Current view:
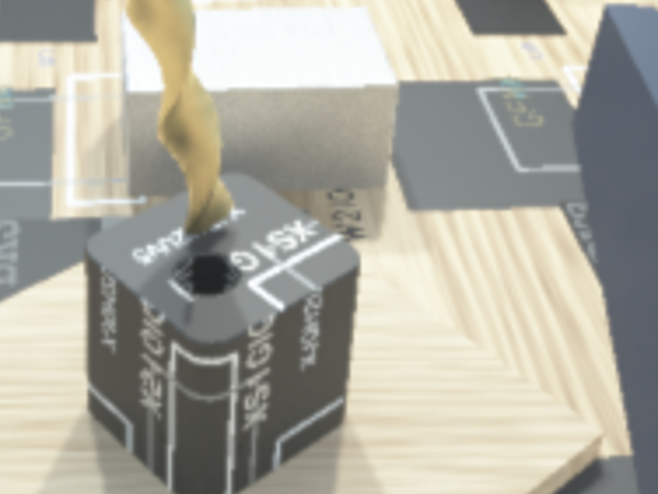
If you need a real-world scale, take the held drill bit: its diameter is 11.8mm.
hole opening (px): (207, 273)
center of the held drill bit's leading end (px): (209, 217)
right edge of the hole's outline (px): (239, 274)
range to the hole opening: 26.8 cm
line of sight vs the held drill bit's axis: 41°
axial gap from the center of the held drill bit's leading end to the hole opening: 2.5 mm
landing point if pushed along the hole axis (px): (208, 227)
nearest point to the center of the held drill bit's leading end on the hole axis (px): (207, 262)
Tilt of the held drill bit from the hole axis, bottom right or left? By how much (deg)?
right, 10°
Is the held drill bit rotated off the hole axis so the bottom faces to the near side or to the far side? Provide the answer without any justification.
far side
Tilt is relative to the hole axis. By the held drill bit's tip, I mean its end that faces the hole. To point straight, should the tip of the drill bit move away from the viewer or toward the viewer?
toward
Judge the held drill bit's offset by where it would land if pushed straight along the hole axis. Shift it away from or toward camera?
Toward
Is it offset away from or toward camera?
Away
